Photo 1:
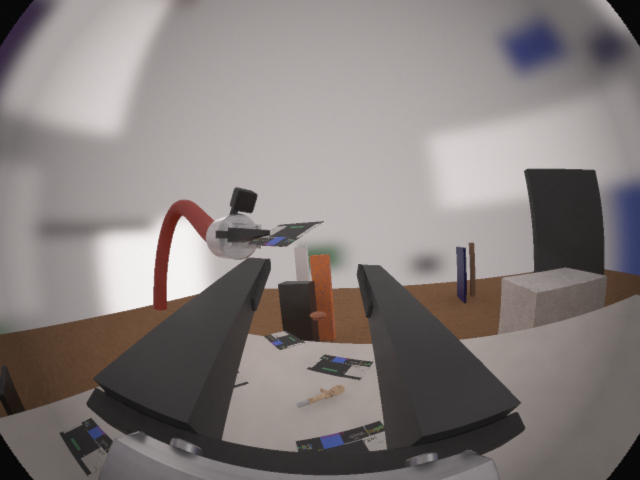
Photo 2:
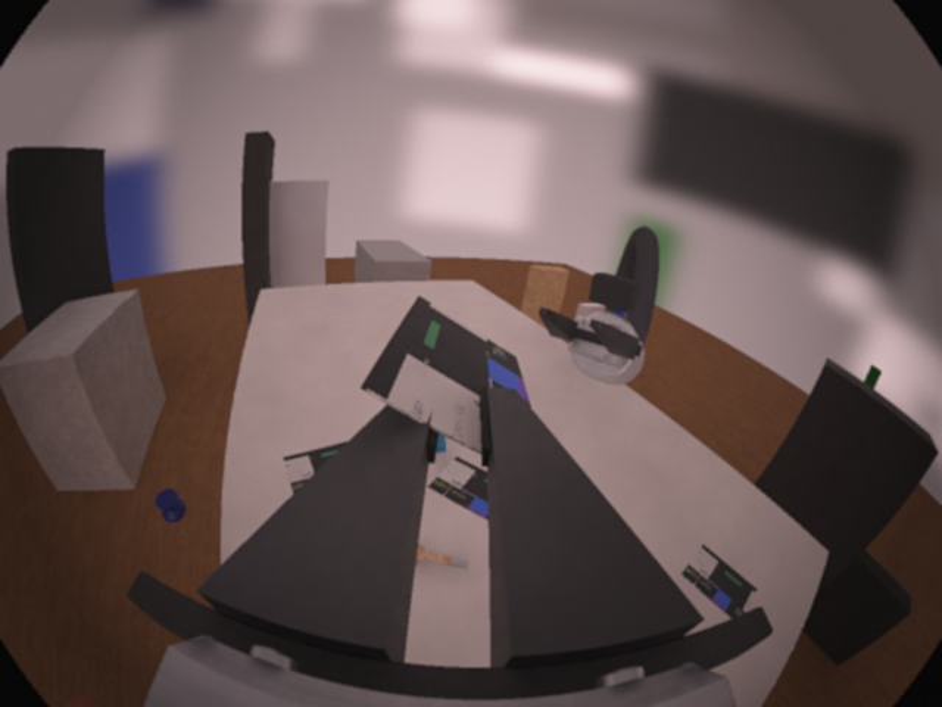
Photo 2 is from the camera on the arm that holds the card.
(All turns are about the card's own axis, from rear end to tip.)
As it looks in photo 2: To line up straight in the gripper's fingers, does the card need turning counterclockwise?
yes
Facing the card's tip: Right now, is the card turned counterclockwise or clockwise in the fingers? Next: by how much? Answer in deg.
counterclockwise, 30.0 degrees
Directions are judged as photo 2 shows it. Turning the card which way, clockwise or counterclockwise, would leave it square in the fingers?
counterclockwise
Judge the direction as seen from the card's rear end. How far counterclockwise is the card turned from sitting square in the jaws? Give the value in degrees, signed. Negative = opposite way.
-30.0
